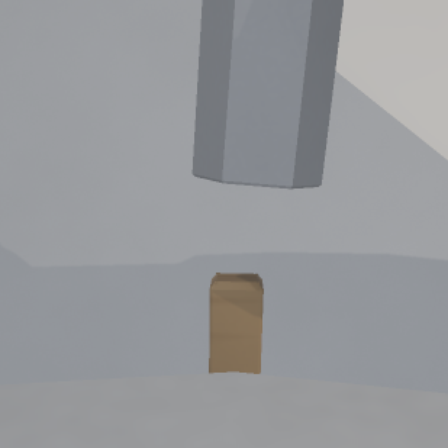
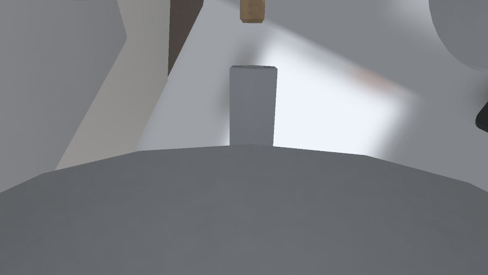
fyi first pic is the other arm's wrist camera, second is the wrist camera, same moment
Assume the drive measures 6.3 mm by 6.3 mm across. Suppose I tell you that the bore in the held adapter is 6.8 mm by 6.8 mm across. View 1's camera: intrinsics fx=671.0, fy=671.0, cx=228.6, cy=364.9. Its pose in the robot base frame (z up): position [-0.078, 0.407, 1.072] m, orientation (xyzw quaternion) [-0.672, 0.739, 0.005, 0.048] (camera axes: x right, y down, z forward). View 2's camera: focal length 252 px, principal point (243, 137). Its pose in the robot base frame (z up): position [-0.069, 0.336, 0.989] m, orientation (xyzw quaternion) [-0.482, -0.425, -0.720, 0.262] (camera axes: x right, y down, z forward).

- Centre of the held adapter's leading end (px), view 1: (256, 181)
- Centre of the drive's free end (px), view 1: (236, 277)
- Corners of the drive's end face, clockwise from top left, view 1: (215, 272), (258, 273), (259, 282), (214, 281)
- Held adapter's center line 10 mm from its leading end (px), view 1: (265, 87)
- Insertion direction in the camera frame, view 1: [-0.02, 0.94, 0.34]
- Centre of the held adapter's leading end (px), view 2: (253, 66)
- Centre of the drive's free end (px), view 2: (252, 22)
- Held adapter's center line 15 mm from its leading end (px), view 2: (252, 118)
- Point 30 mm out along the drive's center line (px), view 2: (250, 126)
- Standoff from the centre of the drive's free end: 11.3 mm
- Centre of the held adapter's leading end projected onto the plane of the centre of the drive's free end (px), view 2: (254, 22)
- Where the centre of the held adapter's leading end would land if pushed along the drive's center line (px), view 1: (253, 278)

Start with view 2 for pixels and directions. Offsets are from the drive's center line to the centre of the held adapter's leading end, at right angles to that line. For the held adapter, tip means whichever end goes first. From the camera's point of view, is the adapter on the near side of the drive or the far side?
The near side.

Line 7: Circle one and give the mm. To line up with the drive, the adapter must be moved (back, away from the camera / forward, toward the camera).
Back, away from the camera, 2.0 mm

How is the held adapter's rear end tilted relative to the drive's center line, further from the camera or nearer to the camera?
Nearer

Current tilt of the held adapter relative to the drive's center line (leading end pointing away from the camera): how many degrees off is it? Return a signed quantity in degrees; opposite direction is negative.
3

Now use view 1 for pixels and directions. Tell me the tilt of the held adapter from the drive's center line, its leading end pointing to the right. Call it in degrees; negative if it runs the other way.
-3

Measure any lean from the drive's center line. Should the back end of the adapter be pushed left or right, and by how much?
Left, 3°
